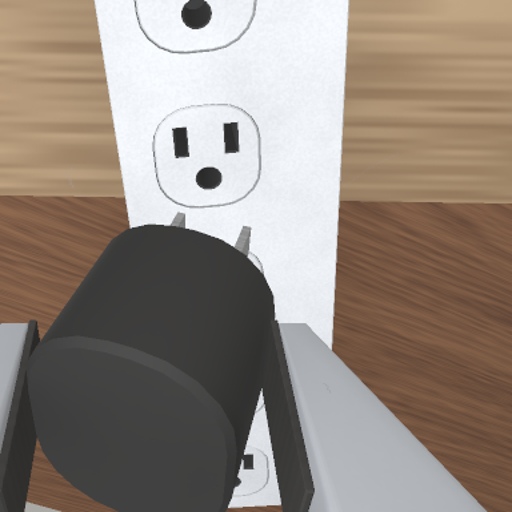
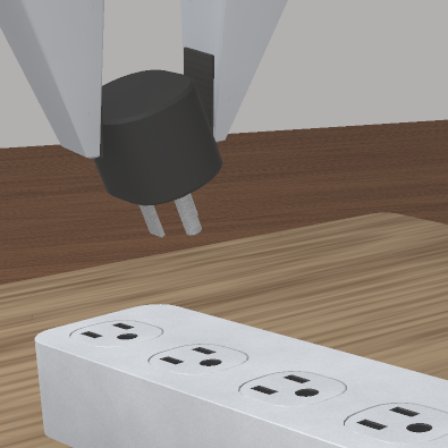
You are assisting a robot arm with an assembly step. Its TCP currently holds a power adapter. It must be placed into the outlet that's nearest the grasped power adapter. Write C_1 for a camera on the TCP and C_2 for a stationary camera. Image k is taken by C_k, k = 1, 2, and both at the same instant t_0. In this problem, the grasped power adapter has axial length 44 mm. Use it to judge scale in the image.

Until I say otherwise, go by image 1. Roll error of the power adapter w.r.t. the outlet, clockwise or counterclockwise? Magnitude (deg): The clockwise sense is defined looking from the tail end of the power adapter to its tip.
clockwise, 6°
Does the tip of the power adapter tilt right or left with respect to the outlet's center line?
right
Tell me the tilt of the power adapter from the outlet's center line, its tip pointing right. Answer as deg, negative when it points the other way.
20
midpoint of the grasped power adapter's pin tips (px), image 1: [212, 252]
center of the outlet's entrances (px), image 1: [207, 158]
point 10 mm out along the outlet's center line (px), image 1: [210, 177]
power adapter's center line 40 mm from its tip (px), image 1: [134, 420]
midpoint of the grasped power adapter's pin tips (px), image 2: [183, 228]
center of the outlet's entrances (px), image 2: [198, 358]
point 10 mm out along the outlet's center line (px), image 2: [196, 327]
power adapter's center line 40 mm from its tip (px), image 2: [138, 107]
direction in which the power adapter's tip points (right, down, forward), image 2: [0.26, 0.81, 0.52]
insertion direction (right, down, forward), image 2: [0.03, 0.96, 0.29]
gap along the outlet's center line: 41.3 mm
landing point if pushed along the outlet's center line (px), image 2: [192, 359]
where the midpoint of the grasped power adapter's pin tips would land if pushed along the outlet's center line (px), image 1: [200, 156]
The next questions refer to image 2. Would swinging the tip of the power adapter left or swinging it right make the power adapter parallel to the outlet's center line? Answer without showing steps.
left
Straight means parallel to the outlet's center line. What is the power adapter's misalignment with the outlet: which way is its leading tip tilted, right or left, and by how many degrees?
Right, 15 degrees
